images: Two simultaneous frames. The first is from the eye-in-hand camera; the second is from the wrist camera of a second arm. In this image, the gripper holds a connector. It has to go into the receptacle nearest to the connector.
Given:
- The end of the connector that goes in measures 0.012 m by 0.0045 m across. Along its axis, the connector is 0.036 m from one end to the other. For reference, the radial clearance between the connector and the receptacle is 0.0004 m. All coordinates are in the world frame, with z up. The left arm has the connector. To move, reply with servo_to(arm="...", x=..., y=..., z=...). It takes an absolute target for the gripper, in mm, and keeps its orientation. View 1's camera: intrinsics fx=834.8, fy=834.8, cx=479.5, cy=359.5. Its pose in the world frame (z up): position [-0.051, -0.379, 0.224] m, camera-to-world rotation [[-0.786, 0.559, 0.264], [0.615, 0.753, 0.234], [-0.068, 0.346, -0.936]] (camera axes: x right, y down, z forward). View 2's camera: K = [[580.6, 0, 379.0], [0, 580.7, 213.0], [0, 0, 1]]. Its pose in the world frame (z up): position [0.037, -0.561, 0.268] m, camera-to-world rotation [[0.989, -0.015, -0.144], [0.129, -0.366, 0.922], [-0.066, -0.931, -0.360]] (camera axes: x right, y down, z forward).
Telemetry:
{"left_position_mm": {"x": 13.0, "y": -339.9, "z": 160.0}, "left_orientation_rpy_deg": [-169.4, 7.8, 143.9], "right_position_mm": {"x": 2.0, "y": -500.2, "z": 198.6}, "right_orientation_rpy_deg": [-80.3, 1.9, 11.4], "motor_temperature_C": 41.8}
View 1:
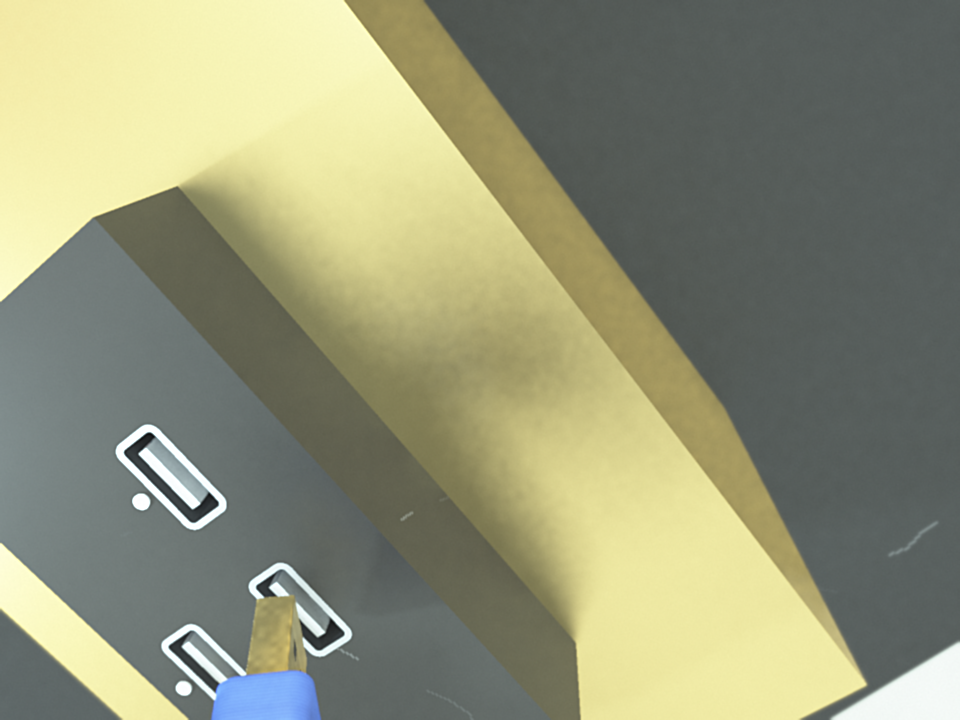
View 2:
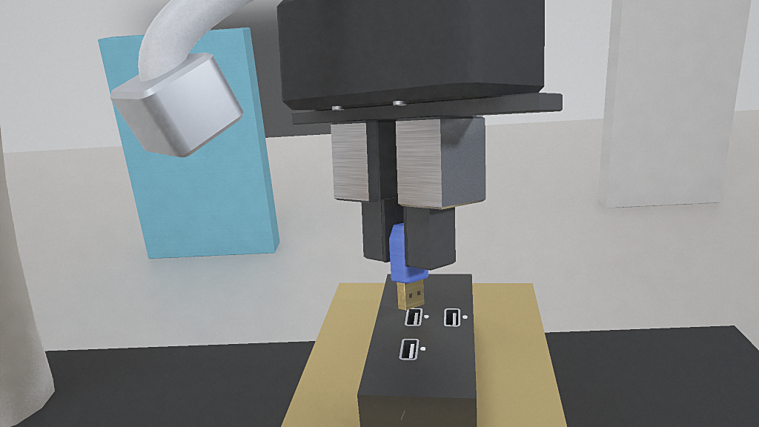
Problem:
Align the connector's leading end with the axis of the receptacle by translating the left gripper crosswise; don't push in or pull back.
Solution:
servo_to(arm="left", x=13.6, y=-338.3, z=160.0)
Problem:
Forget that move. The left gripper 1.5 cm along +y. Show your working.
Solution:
Now at {"x": 13.0, "y": -339.9, "z": 160.0}
Move by {"x": 0.0, "y": 15.0, "z": 0.0}
x: 13.0 + 0.0 = 13.0
y: -339.9 + 15.0 = -324.9
z: 160.0 + 0.0 = 160.0
Final answer: servo_to(arm="left", x=13.0, y=-324.9, z=160.0)
